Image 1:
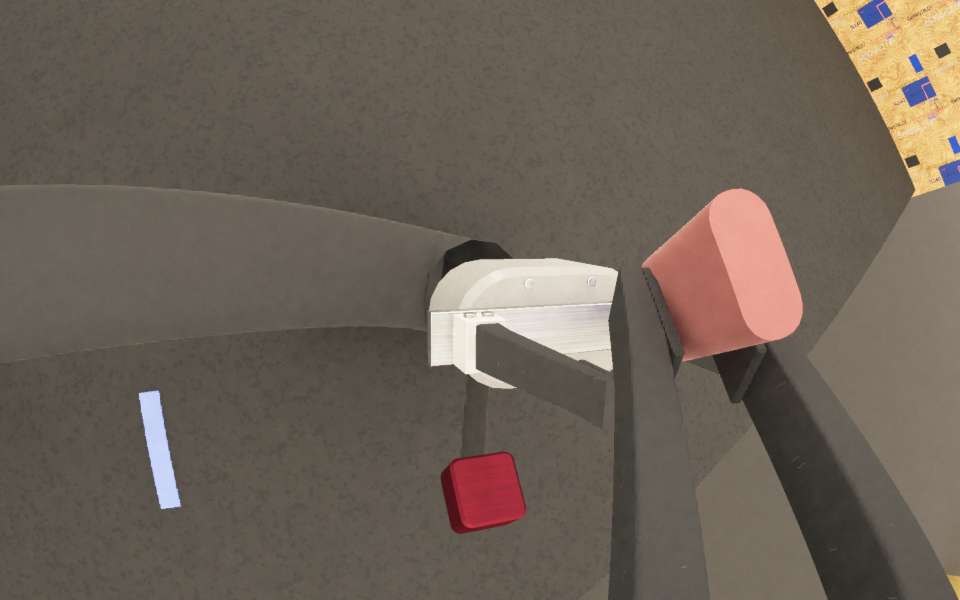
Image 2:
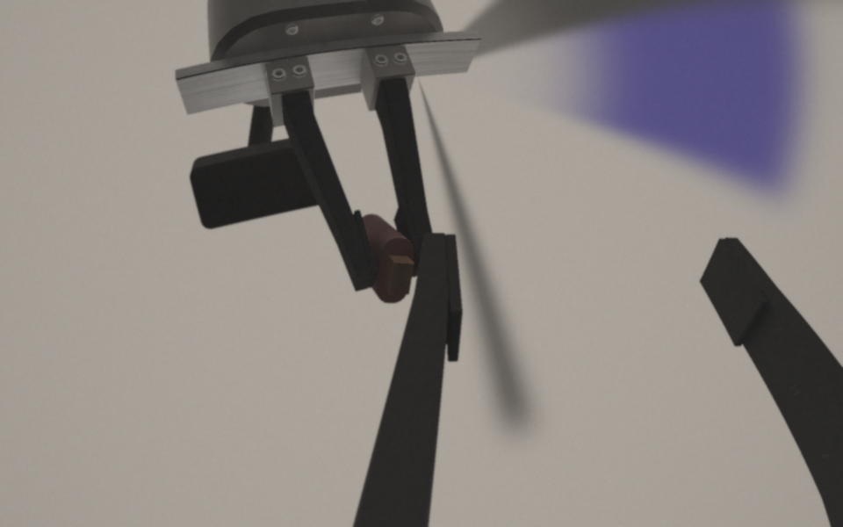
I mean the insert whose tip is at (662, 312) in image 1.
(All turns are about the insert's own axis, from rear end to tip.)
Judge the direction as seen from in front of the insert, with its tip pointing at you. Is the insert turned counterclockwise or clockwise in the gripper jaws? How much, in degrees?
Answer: clockwise, 16 degrees
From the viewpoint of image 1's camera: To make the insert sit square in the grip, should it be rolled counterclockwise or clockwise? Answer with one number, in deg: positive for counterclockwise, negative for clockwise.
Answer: -16
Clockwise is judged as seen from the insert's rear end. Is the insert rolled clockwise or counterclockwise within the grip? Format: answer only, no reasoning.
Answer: counterclockwise
